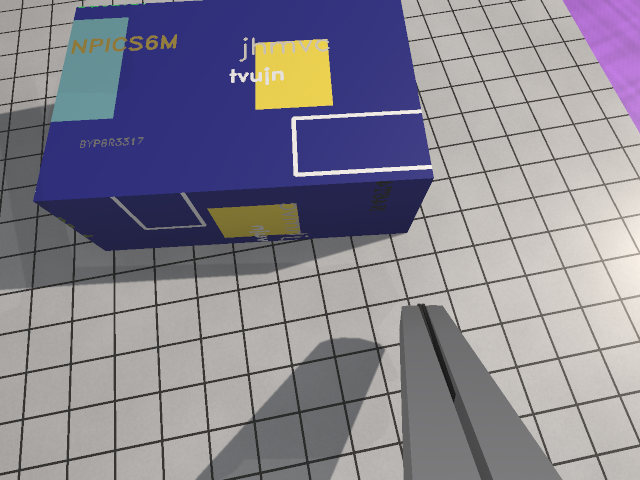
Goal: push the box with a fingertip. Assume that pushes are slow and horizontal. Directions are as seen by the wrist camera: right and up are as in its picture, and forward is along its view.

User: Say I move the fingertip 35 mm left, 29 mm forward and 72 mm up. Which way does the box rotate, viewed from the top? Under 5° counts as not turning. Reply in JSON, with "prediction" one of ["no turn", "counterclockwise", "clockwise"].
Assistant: {"prediction": "counterclockwise"}

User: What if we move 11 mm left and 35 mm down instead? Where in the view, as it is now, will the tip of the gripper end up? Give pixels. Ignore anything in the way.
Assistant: (382, 426)

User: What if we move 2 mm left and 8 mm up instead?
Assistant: (412, 288)

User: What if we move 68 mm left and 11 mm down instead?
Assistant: (196, 349)
